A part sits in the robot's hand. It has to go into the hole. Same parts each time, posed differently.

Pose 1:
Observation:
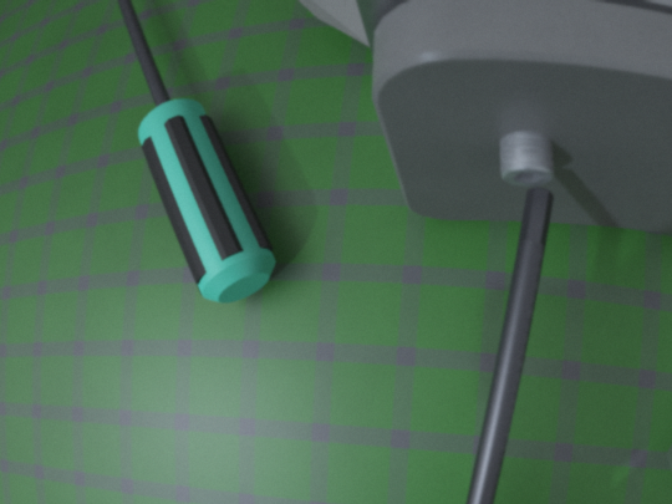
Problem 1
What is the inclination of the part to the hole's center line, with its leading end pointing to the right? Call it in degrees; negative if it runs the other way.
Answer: 11

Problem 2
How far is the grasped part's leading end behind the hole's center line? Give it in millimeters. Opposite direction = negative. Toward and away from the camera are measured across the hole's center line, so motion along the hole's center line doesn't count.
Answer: 5

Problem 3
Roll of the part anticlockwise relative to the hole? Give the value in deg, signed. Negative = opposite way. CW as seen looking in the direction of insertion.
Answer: 2
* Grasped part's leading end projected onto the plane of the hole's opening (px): [540, 188]
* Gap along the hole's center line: 1 mm

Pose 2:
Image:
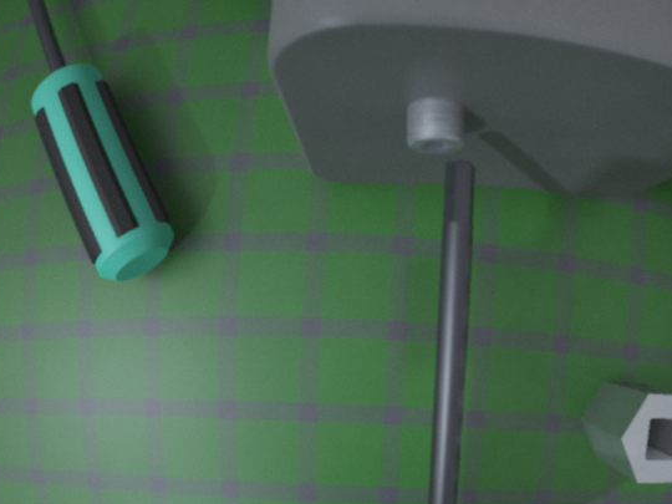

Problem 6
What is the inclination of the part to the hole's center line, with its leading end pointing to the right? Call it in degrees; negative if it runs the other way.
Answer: 3

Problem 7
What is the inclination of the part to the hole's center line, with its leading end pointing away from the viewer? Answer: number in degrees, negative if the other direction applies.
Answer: 1

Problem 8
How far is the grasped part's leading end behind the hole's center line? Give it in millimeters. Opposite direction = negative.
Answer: 2

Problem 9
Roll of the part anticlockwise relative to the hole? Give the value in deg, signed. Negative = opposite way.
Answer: -6
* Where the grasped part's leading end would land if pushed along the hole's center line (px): [460, 150]
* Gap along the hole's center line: 2 mm

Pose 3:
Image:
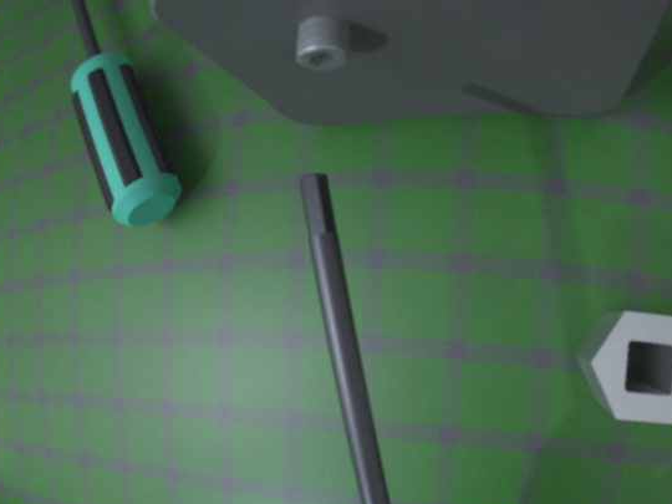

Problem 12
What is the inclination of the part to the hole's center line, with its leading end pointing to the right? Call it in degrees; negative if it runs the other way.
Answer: -9

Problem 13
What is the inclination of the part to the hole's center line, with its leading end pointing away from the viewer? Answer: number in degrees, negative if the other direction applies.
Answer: 3

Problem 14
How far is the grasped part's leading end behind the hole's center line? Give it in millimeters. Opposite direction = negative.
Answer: 2

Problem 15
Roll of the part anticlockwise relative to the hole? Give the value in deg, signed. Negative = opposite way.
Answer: 0
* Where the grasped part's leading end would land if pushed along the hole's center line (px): [316, 64]
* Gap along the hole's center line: 21 mm

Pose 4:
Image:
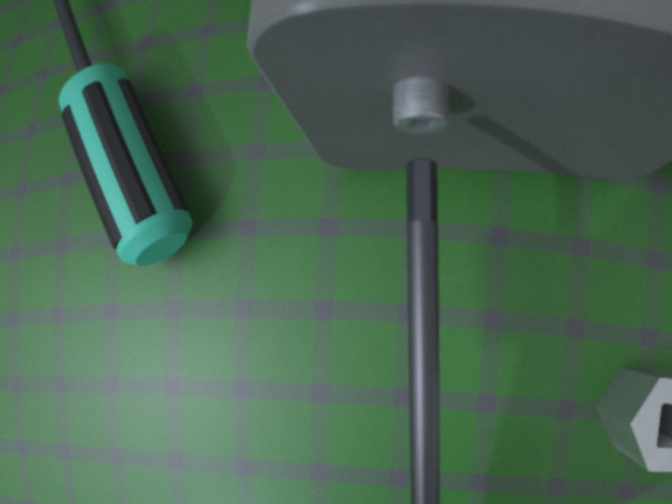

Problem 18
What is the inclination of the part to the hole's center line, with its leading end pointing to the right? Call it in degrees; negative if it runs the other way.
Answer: 0

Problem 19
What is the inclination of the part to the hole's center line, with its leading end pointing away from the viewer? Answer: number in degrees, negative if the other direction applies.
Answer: 0

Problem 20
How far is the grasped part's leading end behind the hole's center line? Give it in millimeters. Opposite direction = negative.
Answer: 0

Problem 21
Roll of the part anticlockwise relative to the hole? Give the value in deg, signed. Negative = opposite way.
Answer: 0
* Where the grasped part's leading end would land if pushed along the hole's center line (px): [421, 124]
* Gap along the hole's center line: 6 mm

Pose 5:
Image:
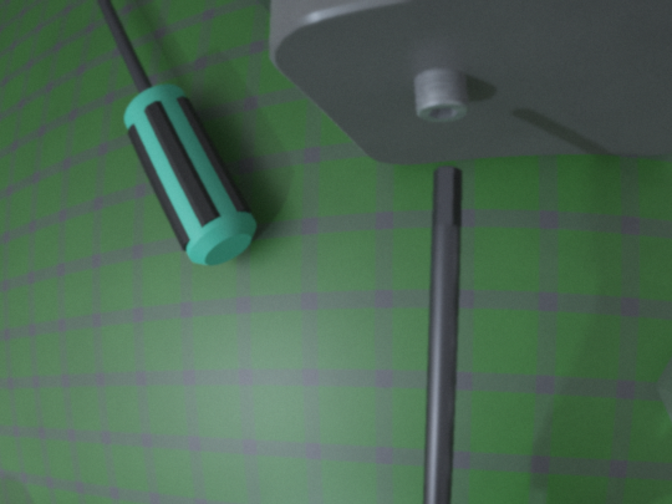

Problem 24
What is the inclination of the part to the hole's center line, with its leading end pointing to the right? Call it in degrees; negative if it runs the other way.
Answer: 5

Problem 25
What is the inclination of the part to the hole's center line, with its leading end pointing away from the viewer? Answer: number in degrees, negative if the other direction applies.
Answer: 2

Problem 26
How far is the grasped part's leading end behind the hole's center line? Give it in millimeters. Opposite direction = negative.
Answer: 0

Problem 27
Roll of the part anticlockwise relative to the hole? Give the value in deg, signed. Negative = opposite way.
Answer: 1
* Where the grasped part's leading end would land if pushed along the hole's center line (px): [443, 113]
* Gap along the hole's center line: 10 mm
